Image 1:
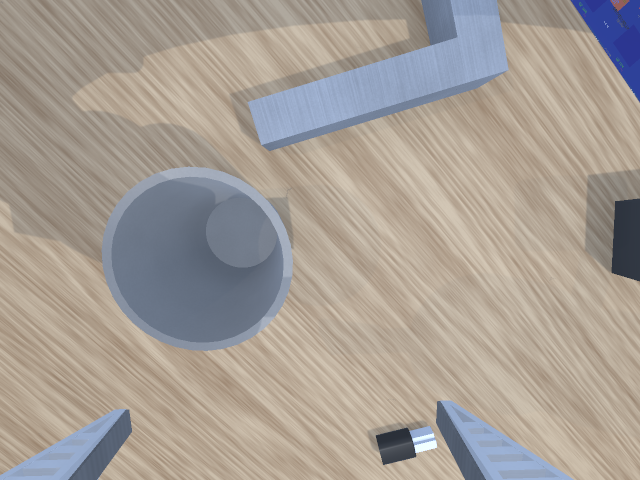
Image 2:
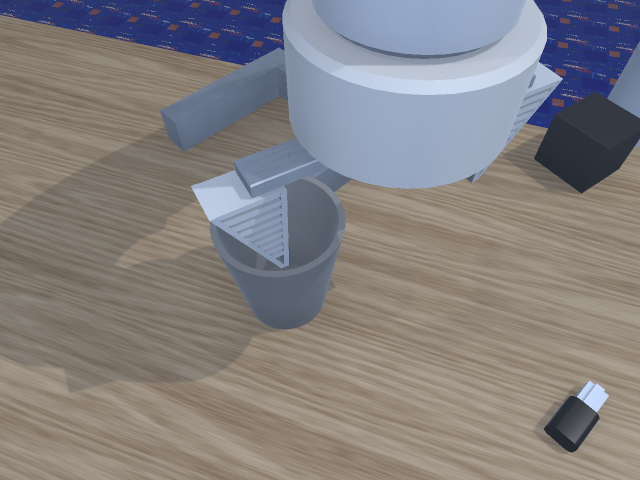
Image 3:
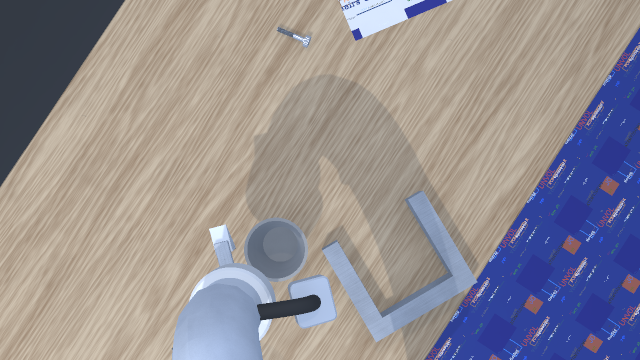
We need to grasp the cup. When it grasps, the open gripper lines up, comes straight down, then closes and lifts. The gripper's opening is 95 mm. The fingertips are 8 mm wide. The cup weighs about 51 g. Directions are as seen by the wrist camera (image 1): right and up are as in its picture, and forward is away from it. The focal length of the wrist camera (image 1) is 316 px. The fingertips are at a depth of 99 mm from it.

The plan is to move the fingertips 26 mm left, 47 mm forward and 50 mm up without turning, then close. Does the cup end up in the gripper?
Yes.

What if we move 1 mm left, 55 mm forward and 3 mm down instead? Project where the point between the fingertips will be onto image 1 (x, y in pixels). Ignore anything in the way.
(294, 358)

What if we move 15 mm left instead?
(237, 416)

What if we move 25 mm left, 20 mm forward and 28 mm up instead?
(225, 310)

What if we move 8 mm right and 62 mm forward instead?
(315, 348)

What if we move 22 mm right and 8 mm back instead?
(360, 431)
